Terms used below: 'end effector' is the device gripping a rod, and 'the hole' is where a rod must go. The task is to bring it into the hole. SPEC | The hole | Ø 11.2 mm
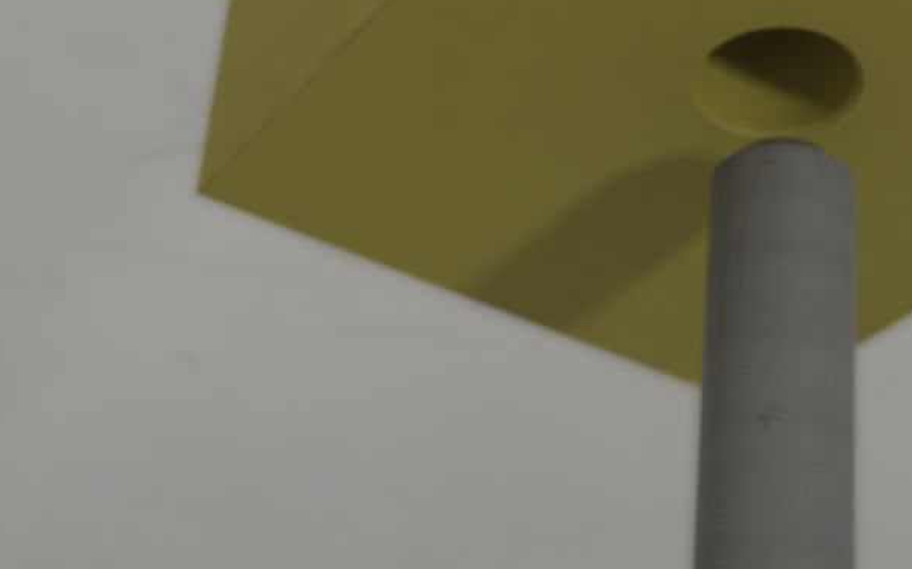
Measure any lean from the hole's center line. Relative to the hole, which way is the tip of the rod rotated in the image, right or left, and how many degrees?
Right, 4.6 degrees
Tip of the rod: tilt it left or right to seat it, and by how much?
Left by 4.6°
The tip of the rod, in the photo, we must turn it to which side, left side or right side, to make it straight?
left
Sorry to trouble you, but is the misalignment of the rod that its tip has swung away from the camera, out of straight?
No
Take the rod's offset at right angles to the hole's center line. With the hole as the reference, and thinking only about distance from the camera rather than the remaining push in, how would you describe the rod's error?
Further from the camera than the target
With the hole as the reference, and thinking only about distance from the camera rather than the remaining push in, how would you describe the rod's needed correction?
Closer to the camera
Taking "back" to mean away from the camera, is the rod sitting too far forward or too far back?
too far back
